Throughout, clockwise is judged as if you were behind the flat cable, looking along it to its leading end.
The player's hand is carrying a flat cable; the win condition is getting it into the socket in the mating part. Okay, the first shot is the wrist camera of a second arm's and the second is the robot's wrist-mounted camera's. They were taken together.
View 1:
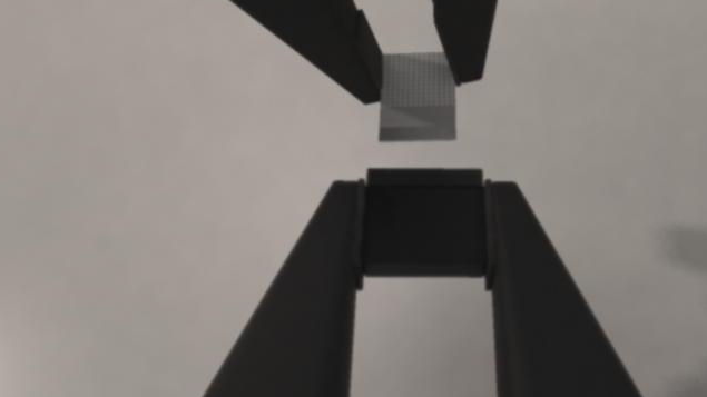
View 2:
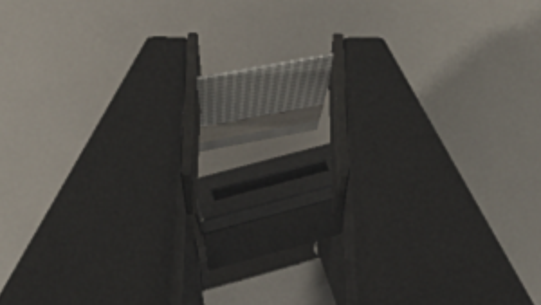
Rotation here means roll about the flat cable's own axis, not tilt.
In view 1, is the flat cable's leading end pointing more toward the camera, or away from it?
toward
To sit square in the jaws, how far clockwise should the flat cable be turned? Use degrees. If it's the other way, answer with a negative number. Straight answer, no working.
13
